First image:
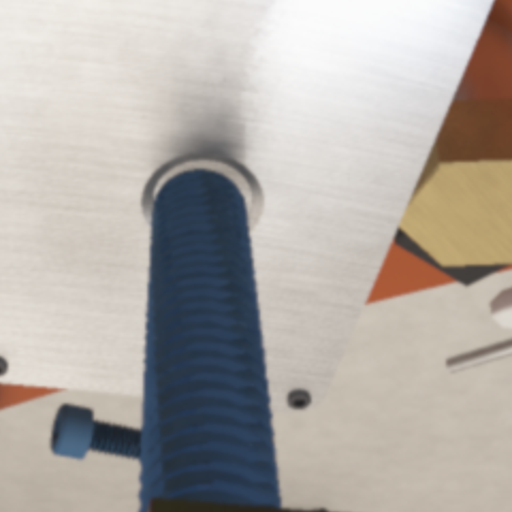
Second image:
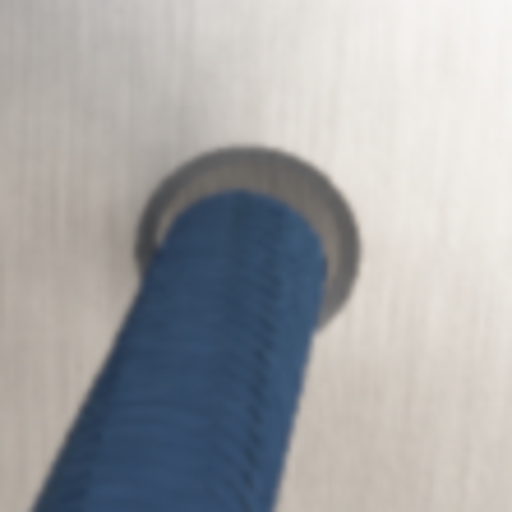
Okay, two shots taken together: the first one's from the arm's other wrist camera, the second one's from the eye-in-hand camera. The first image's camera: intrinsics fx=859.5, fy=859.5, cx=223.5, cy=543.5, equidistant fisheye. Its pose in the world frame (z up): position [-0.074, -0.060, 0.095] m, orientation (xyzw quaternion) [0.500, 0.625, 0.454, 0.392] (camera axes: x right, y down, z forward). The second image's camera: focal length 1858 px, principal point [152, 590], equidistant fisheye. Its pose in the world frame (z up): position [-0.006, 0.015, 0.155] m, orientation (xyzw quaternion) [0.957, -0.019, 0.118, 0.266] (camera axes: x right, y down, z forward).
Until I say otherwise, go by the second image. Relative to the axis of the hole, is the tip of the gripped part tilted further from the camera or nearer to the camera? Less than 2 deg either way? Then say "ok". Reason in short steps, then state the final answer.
Tip at [242, 267]
30 mm back along its center line: [194, 404]
If it were straight, that would be at [242, 407]
The difference has a component of 1.3 px nearer to the camera
At about 11.83 px/mm, that's 1.3 / 11.83 = 0.1 mm
Its tail end leans asin(0.1 / 30) = 0° that way
Final answer: ok
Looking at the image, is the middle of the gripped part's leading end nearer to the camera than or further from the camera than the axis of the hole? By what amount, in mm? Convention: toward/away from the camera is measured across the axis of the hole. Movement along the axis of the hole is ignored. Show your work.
The second image: tip at [242, 267], hole at [248, 253]
The first image: tip at [199, 207], hole at [202, 203]
Let g be the gap along the axis, d the offset away from the second image's camera, and s the offset to the right in the second image
s ≈ -0.5 mm
In the second image it looks 1.3 mm out along the axis: 0.35 g + 0.94 d = 1.3
In the first image it looks 0.7 mm out along the axis: 0.58 g - 0.11 d + 0.81 s = 0.7
Solving: g = 2.0 mm, d = 0.6 mm
Final answer: 0.6 mm further
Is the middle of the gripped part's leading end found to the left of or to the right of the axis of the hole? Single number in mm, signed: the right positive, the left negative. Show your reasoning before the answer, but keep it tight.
Tip at [242, 267], hole at [248, 253]
Gap along the axis ≈ 2.0 mm
Pushed straight in, it lands at [242, 260]
Its miss has a component of 5.6 px to the left
Scale that way ≈ 10.89 px/mm
Offset = 5.6 / 10.89 = 0.5 mm
Final answer: -0.5
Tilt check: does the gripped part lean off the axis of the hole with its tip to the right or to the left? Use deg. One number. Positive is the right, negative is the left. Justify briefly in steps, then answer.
Tip at [242, 267]
30 mm back along its center line: [194, 404]
If it were straight, that would be at [242, 407]
The difference has a component of 47.9 px to the left
At about 13.08 px/mm, that's 47.9 / 13.08 = 3.7 mm
Its tail end leans asin(3.7 / 30) = 7° that way, so its tip points to the right
Final answer: 7
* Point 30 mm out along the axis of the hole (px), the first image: [203, 322]
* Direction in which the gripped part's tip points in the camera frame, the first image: [-0.04, -0.78, 0.63]
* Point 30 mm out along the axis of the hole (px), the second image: [248, 388]
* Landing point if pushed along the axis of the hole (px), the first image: [199, 201]
